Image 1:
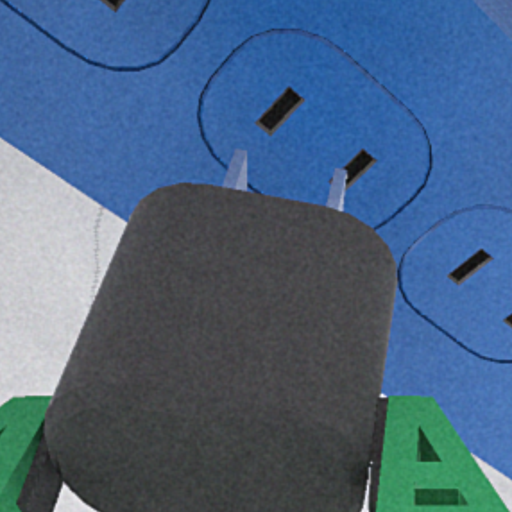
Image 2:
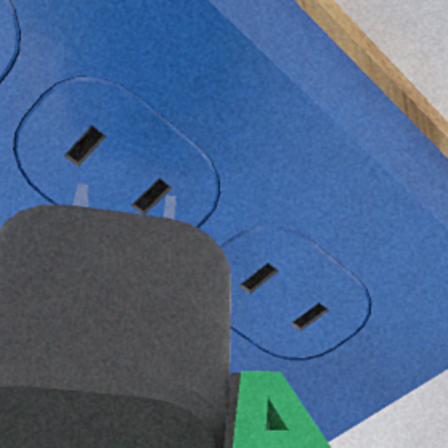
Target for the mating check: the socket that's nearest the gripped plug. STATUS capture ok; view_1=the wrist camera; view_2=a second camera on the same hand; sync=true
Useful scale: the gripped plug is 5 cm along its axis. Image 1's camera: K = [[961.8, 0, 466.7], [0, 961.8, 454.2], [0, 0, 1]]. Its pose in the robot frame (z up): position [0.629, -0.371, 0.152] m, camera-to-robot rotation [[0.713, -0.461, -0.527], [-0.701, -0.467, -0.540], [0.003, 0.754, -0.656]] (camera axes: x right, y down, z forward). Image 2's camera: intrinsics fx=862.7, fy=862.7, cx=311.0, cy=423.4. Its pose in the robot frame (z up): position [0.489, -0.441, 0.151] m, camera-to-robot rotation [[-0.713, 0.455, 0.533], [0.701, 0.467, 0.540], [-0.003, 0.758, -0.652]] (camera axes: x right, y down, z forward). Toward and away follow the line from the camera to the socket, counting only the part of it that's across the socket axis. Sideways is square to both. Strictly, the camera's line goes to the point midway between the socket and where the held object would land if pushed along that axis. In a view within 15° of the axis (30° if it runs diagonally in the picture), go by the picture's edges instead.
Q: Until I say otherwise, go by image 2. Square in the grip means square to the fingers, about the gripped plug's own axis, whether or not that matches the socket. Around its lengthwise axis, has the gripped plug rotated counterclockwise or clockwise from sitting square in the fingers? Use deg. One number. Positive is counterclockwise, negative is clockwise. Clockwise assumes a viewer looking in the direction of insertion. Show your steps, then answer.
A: Across its tip, its midline runs from (78, 200) to (174, 213)
Square in the fingers, that would run from (79, 208) to (174, 205)
So it's rolled about 11° clockwise
=> -11
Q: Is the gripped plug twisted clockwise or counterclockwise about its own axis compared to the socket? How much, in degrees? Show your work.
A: Across its tip, its midline runs from (78, 200) to (174, 213)
Matched to the socket, that would run from (87, 177) to (164, 234)
So it's rolled about 35° counterclockwise
=> counterclockwise, 35°
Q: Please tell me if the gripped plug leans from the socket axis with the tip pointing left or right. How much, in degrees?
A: left, 2°
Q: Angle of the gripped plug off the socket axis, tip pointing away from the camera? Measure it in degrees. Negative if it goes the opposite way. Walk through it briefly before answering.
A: Tip at (127, 206)
30 mm back along its center line: (105, 338)
If it were straight, that would be at (93, 346)
The difference has a component of 10.4 px towards the camera
At about 5.51 px/mm, that's 10.4 / 5.51 = 1.9 mm
Its tail end leans asin(1.9 / 30) = 4° that way, so its tip points away from the camera
=> 4
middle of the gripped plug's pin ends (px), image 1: (290, 178)
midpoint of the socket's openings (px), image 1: (317, 142)
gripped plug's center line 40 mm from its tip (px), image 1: (226, 408)
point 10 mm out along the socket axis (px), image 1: (309, 184)
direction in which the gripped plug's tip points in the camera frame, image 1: [0.05, -0.78, 0.62]
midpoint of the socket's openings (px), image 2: (119, 172)
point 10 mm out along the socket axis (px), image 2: (109, 210)
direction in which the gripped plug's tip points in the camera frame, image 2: [-0.05, -0.73, 0.69]
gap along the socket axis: 8.9 mm
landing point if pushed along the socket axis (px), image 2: (135, 173)
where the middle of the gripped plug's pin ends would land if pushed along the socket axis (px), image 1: (298, 141)
